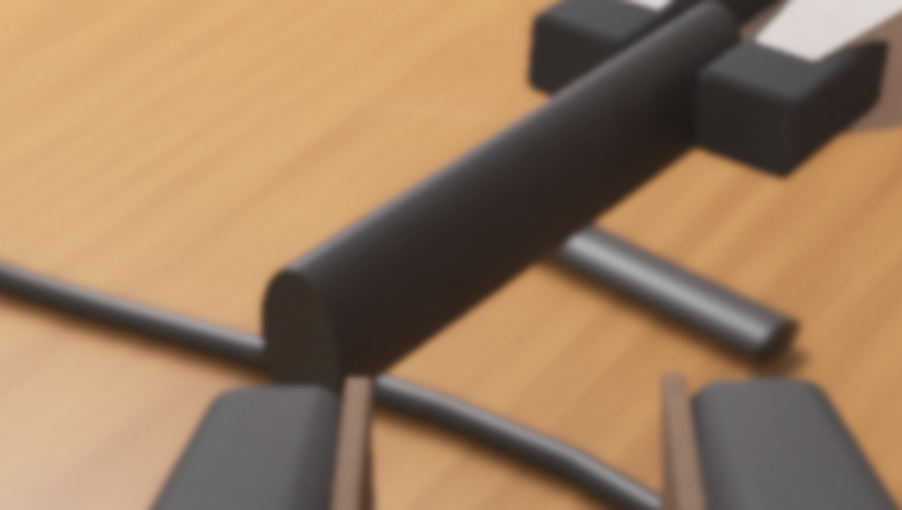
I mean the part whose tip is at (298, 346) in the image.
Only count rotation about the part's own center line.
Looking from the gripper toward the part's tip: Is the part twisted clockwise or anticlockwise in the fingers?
Clockwise

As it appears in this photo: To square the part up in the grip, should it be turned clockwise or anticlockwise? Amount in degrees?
Clockwise, 12°

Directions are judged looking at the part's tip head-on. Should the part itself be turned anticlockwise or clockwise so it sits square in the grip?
Clockwise
